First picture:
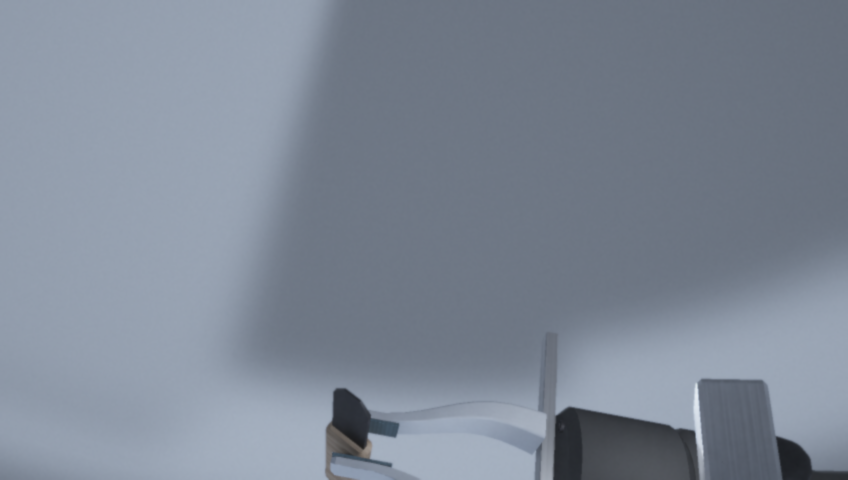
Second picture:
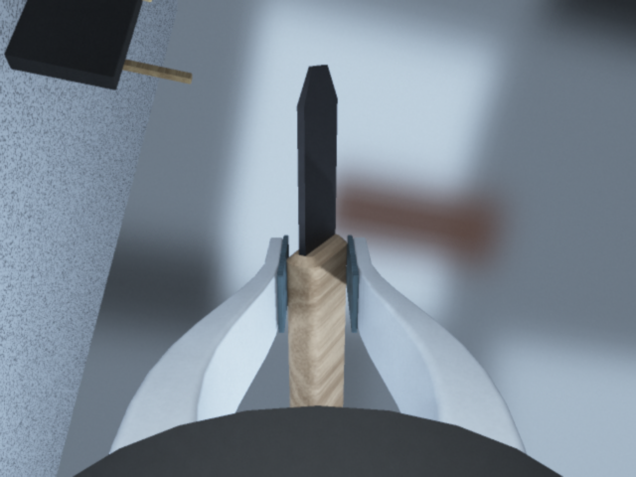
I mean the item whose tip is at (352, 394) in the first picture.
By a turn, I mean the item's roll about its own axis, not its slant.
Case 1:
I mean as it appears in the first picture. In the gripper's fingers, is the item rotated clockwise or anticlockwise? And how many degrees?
28° clockwise
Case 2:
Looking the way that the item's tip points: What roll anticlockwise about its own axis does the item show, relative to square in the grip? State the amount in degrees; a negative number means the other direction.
+28
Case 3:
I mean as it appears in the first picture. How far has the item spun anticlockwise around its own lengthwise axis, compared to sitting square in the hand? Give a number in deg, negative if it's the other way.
-28
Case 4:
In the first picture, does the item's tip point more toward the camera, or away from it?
toward
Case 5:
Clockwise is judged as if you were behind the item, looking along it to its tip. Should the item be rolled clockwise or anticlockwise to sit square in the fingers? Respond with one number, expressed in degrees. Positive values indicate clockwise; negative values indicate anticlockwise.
+28
